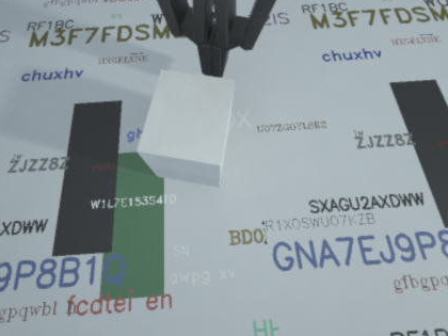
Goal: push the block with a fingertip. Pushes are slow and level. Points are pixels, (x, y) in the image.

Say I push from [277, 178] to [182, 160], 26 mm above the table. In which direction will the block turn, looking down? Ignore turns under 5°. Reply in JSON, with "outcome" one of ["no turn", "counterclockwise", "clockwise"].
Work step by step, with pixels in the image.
In the image, it goes mostly left.
The center of mass is at [192, 133].
The push's line passes below the center of mass.
Pushing left, below the center of mass, turns it clockwise.
Answer: {"outcome": "clockwise"}
